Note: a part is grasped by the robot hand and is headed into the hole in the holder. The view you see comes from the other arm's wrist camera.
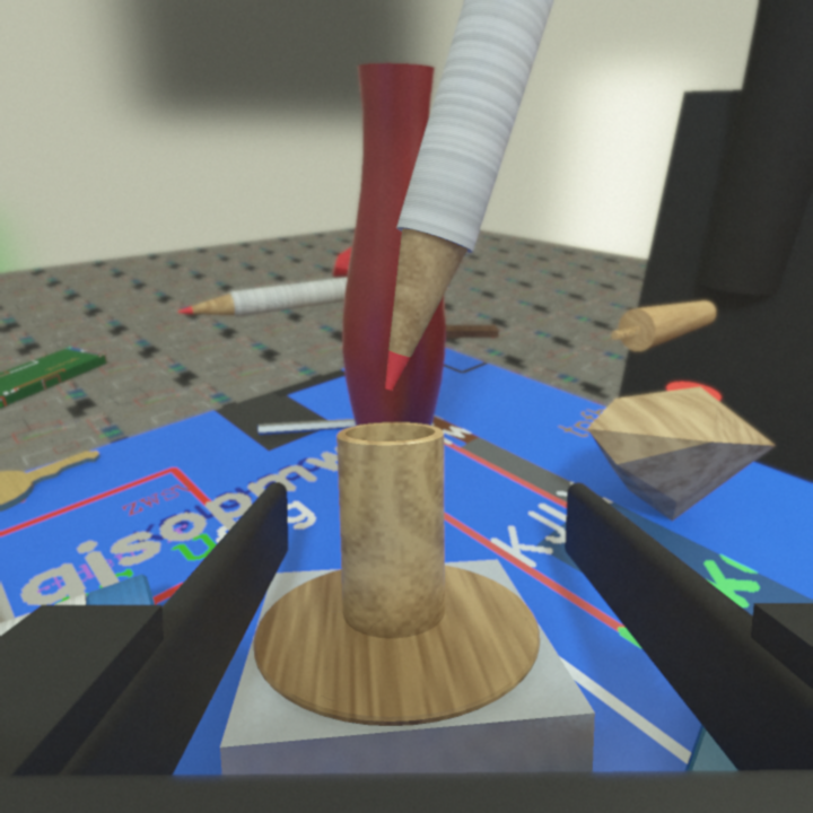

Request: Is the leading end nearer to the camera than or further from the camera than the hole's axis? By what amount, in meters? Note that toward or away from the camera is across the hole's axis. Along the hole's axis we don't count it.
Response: nearer, 0.0027 m
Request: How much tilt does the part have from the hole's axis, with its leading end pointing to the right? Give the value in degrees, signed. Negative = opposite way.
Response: -18
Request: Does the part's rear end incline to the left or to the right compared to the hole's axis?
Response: right
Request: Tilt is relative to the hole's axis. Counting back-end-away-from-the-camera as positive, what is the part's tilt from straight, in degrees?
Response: -3 degrees
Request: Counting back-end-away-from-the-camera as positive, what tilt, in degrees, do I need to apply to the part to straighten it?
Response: 3 degrees
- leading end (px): (388, 389)
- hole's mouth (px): (390, 432)
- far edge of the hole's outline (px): (390, 424)
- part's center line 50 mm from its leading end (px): (452, 181)
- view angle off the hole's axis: 79°
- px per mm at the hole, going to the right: 4.0
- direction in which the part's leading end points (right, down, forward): [-0.30, 0.94, 0.19]
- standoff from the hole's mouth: 0.0112 m
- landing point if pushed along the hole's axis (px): (389, 434)
